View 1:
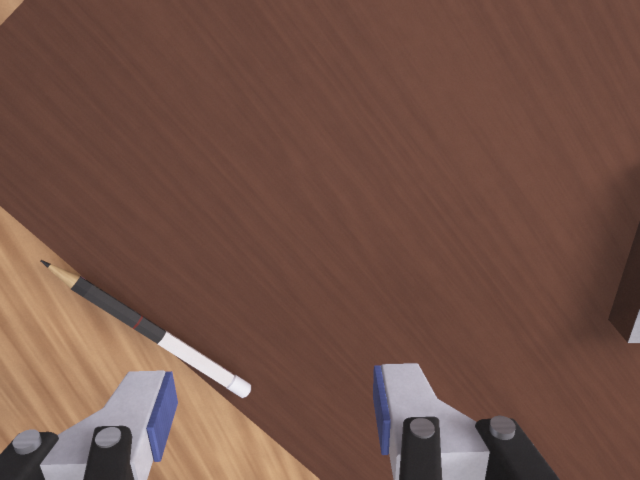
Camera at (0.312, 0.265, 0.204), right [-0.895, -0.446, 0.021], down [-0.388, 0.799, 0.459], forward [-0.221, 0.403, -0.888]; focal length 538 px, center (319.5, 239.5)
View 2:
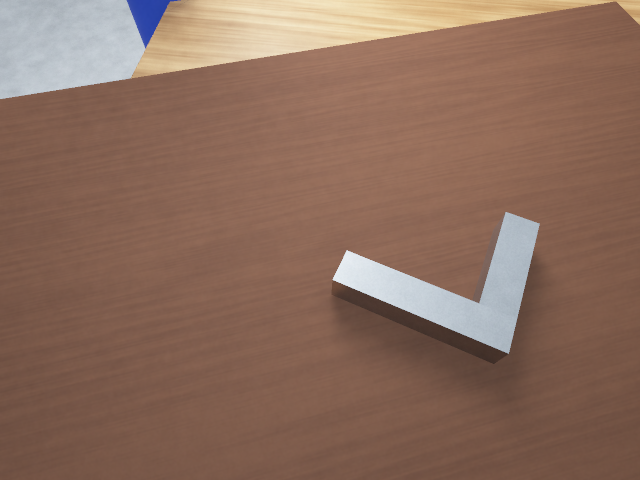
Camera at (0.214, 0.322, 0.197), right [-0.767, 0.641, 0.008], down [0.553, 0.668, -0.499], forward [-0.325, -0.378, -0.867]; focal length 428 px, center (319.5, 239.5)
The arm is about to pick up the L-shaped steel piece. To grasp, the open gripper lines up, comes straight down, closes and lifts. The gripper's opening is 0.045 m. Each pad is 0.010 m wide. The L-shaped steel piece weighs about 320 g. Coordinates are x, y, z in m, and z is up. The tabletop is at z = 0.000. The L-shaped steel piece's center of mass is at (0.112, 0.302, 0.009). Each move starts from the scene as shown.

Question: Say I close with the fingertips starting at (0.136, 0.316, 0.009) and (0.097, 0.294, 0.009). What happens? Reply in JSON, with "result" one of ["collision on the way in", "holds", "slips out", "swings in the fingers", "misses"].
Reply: {"result": "holds"}

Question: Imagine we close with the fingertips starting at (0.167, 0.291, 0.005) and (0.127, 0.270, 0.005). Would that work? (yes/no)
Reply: yes

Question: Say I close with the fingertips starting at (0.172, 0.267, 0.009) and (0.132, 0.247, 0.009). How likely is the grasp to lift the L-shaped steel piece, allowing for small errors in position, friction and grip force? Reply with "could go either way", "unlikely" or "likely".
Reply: could go either way
